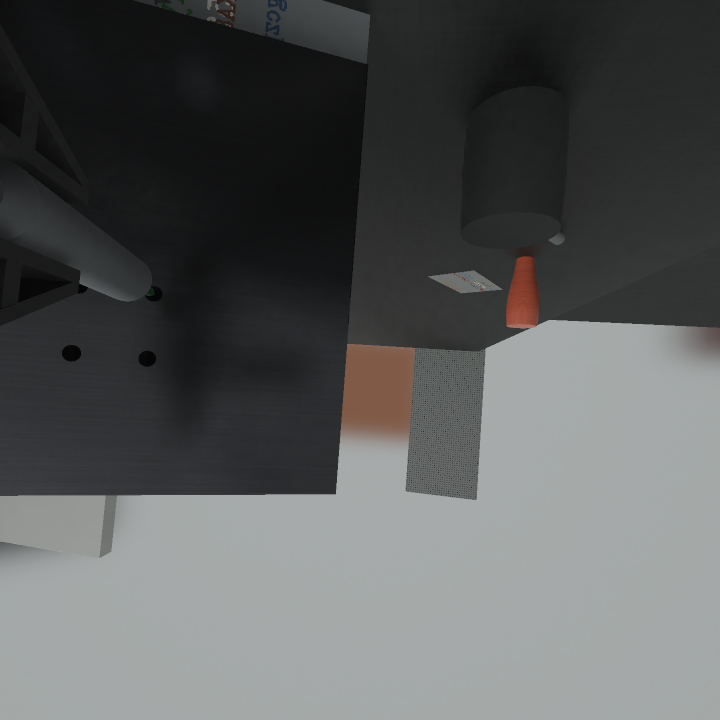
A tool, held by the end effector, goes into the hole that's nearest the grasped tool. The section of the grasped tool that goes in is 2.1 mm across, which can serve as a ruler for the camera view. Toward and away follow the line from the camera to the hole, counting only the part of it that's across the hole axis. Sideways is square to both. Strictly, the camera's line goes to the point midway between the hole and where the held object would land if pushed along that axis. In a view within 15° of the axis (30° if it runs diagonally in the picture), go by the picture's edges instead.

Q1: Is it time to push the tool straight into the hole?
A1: Yes. It's lined up and straight, so guide it straight in.

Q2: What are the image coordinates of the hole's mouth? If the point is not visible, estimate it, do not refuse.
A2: [153, 293]

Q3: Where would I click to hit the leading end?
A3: [153, 294]

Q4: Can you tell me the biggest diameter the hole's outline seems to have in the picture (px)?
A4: 18

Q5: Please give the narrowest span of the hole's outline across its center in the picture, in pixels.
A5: 16

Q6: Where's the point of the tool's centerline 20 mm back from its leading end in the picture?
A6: [117, 272]

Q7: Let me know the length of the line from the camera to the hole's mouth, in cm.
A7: 10.2 cm

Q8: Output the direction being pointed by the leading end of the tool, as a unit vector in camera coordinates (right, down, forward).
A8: [-0.22, 0.02, 0.97]

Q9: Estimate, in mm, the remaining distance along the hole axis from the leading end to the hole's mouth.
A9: 1.4 mm

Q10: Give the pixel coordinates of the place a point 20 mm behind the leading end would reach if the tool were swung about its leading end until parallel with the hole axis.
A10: [118, 273]

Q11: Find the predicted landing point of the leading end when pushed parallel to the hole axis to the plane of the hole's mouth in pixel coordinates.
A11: [155, 295]

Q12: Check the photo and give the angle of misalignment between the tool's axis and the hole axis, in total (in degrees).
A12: 0
